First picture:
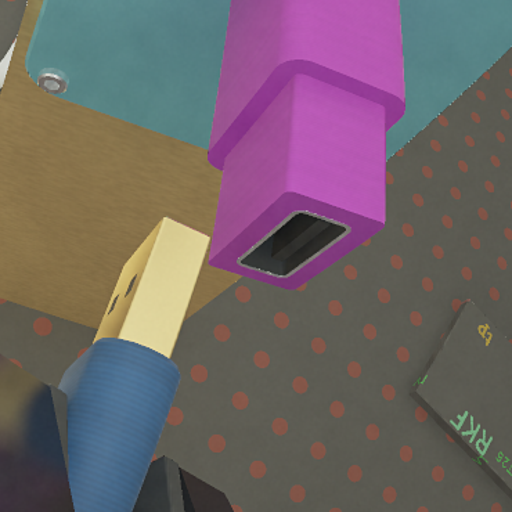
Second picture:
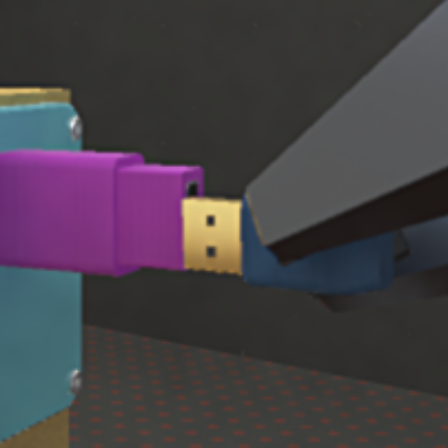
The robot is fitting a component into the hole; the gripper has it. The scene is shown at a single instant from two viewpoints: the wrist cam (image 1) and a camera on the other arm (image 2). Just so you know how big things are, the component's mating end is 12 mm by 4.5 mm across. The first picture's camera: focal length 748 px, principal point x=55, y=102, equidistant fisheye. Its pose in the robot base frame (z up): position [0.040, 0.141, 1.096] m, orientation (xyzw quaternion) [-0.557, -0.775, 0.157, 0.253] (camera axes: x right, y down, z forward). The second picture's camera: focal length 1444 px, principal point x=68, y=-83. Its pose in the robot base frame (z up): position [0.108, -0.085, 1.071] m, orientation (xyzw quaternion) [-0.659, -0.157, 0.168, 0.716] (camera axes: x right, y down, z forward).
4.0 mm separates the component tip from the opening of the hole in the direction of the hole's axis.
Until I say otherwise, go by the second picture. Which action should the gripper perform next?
Tilt the component's tail end 8° further from the camera, pivoting on its tip. Move the component 2.6 mm toward the top of the picture and 11.7 mm further from the camera. Then slide it straight in.

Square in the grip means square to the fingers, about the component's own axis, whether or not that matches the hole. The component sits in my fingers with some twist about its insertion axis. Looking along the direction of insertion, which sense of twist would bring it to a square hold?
Clockwise

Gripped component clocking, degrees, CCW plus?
+30°
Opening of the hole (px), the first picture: x=290, y=246
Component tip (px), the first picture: x=165, y=251
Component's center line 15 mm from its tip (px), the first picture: x=108, y=402
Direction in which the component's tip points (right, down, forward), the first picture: [0.37, -0.73, 0.57]
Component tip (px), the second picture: x=188, y=232
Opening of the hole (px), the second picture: x=192, y=218
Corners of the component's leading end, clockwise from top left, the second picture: x=182, y=199, x=194, y=196, x=195, y=264, x=183, y=268
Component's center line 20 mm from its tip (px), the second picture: x=291, y=240
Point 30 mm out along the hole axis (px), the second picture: x=350, y=227
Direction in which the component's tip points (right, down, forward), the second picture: [-0.83, 0.05, 0.56]
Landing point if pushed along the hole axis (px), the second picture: x=168, y=230
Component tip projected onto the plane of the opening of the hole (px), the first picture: x=173, y=213

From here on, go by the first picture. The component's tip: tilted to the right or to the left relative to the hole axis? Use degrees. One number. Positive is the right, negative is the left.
7

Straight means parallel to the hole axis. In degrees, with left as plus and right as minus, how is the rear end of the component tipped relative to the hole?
+7°
